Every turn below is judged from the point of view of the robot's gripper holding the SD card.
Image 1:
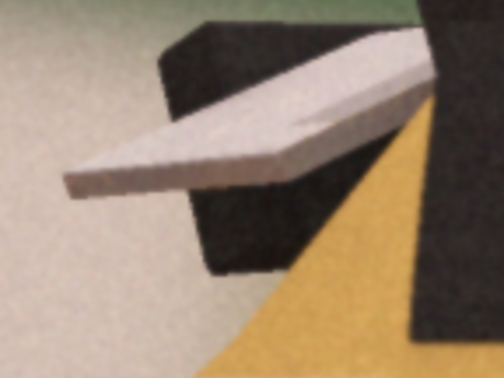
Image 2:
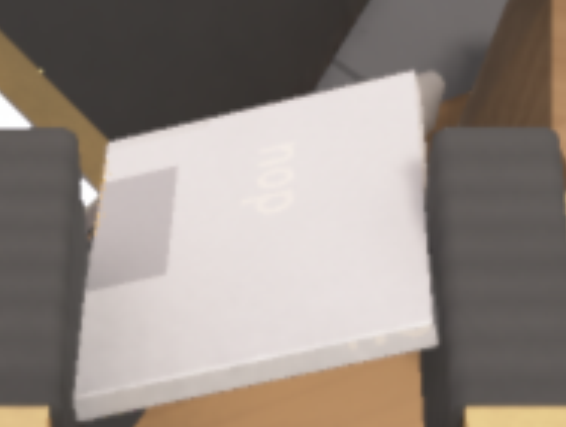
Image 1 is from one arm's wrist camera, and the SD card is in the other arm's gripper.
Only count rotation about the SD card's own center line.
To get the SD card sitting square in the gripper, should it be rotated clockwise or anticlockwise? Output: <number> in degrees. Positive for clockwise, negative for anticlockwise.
16
